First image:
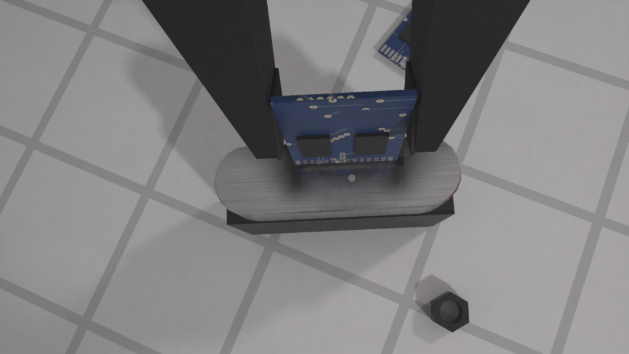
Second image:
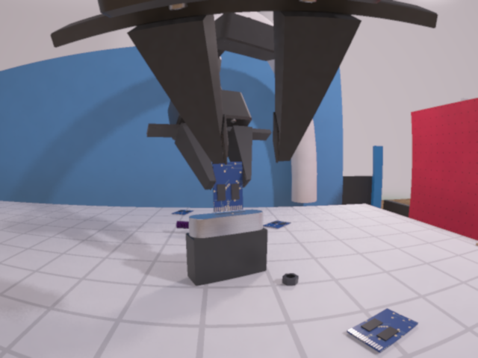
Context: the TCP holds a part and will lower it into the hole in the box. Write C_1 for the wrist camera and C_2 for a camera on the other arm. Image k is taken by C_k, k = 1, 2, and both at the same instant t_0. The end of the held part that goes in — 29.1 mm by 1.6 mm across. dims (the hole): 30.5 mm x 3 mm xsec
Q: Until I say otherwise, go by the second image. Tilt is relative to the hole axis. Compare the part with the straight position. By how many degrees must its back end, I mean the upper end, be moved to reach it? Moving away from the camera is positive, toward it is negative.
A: -3°
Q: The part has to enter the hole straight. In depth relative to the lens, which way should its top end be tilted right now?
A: Toward the lens
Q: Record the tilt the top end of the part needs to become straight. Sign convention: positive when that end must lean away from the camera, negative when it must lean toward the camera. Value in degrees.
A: -3°
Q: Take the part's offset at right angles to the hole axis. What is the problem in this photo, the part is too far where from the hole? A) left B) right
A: A
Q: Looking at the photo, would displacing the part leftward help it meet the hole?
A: No
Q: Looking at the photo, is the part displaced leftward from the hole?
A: Yes
